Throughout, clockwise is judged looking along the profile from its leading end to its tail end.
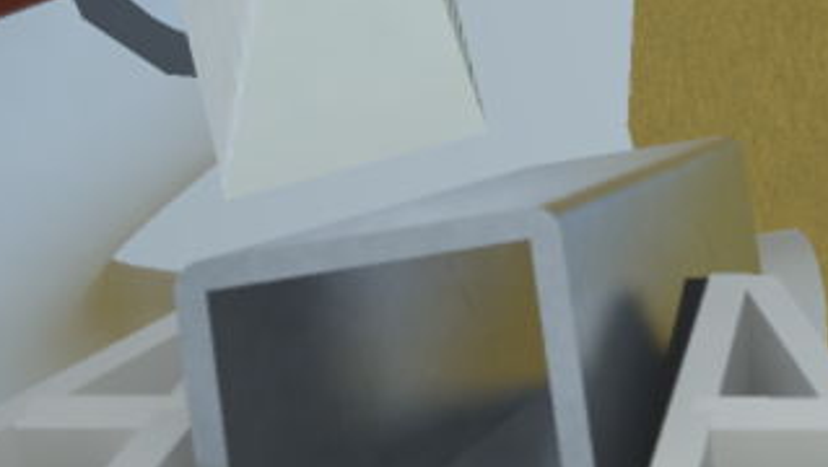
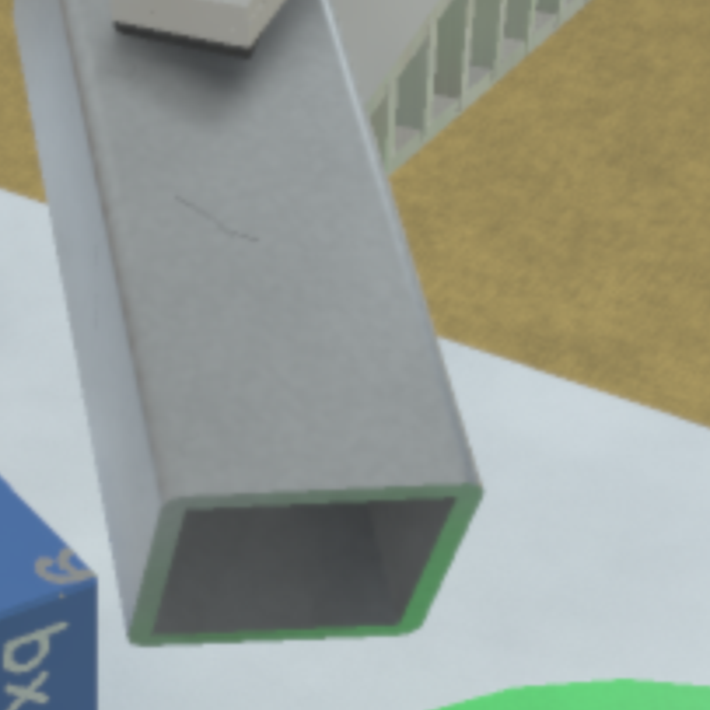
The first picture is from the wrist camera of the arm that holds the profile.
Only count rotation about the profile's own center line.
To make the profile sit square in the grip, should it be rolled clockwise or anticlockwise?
Anticlockwise
